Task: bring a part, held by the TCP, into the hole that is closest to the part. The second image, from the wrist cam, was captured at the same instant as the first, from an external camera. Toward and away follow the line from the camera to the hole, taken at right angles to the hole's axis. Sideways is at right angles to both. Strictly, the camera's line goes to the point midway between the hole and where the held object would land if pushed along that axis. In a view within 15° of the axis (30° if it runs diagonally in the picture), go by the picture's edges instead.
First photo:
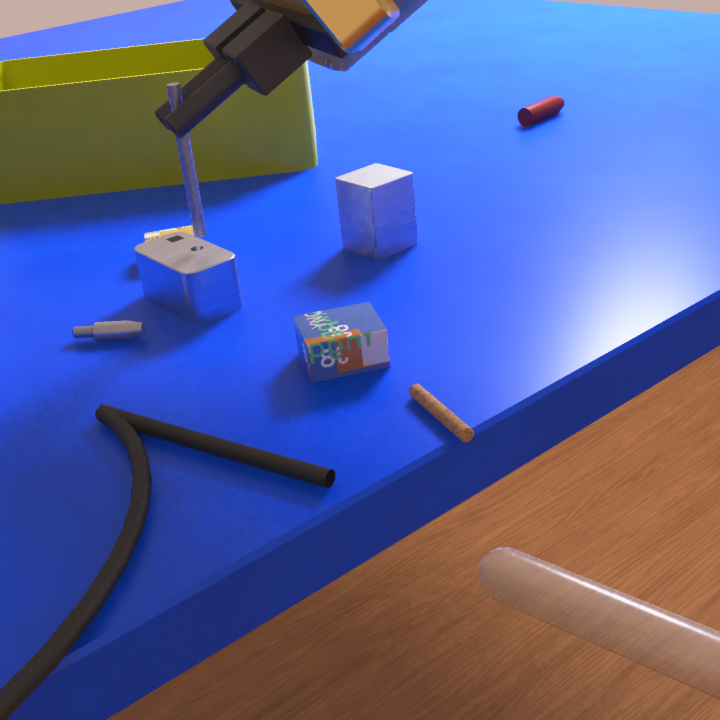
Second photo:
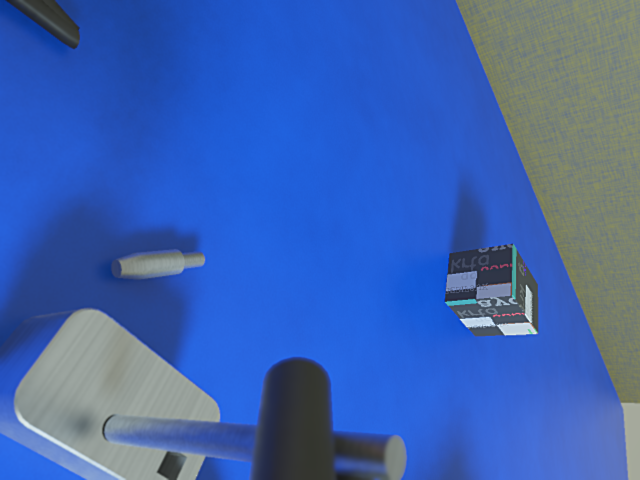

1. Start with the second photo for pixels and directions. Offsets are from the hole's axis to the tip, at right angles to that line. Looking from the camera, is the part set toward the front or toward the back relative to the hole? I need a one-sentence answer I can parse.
It is set toward the front.
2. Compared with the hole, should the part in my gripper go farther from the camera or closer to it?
It should go farther from the camera.
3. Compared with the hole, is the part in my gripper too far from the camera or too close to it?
It's too close to the camera.
